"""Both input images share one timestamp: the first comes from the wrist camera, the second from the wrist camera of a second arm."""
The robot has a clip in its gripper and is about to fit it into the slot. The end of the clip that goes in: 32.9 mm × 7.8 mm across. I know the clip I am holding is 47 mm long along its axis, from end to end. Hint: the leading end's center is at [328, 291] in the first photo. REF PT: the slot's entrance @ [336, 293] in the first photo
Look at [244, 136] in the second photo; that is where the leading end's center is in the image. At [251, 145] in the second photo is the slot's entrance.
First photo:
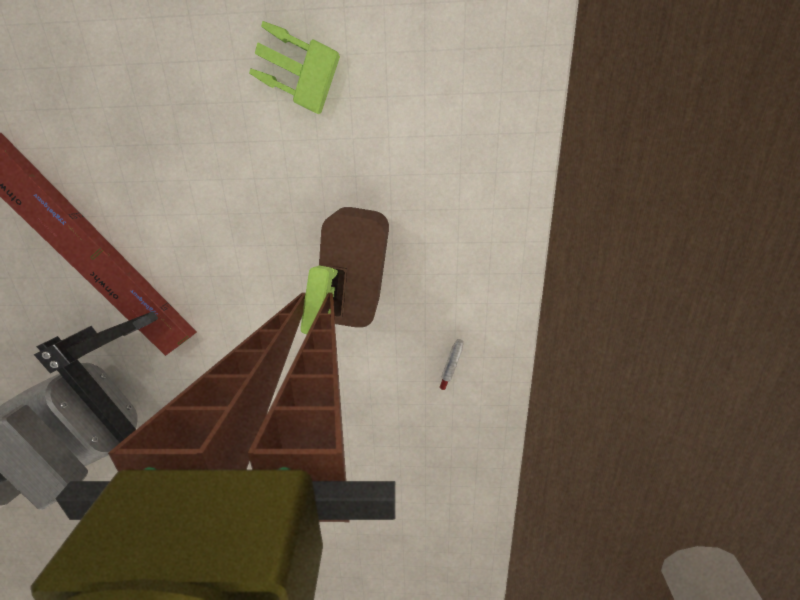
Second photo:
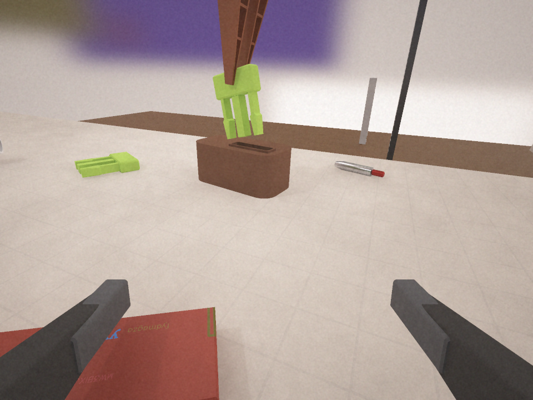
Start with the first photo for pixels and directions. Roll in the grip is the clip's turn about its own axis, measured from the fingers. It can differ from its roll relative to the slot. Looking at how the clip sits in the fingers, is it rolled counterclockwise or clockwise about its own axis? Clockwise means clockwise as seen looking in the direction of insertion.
clockwise
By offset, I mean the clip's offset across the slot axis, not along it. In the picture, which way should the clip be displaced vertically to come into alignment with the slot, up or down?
Down
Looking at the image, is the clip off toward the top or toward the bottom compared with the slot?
It's off toward the top of the image.
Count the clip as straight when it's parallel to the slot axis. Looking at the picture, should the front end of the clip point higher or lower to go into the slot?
higher
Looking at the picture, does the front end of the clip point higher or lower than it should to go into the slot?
lower
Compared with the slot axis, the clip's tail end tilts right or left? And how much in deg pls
right, 5°
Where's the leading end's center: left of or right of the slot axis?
left
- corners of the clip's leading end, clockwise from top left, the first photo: [325, 268], [337, 270], [330, 313], [319, 311]
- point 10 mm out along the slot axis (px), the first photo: [332, 298]
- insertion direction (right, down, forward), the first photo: [0.05, -0.38, 0.92]
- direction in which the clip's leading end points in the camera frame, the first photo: [-0.03, -0.15, 0.99]
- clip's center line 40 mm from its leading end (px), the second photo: [235, 80]
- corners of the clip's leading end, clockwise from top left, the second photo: [227, 139], [233, 138], [263, 133], [257, 134]
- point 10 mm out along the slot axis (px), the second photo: [251, 132]
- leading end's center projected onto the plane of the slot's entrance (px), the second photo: [244, 146]
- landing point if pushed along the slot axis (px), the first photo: [330, 287]
